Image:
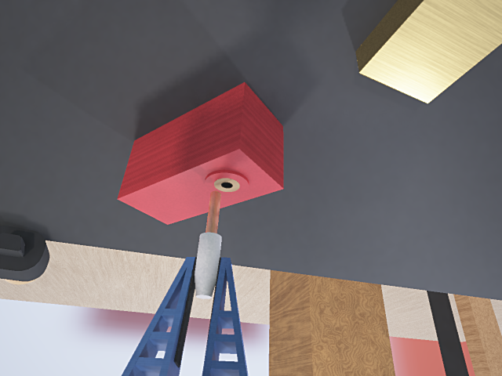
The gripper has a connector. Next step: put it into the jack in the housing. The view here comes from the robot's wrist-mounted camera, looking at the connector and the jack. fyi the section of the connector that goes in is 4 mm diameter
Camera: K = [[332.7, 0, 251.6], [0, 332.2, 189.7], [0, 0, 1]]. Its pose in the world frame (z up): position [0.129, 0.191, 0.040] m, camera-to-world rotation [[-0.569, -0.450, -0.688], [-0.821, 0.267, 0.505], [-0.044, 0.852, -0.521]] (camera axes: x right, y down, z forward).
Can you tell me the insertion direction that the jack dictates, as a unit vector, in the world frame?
[0.00, 0.00, -1.00]
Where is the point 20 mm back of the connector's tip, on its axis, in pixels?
[210, 242]
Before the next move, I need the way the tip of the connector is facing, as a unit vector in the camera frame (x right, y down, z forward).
[0.04, -0.85, 0.52]
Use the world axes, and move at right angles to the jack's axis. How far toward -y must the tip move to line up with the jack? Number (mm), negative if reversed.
4
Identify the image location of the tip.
[216, 192]
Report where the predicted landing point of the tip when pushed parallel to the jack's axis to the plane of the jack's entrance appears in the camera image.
[216, 186]
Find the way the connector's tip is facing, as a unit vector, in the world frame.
[0.00, 0.00, -1.00]
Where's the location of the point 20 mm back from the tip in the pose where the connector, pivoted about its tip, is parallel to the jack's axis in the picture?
[210, 242]
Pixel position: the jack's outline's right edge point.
[232, 185]
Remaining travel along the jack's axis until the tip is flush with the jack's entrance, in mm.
3 mm
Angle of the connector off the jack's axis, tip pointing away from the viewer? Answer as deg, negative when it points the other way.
0
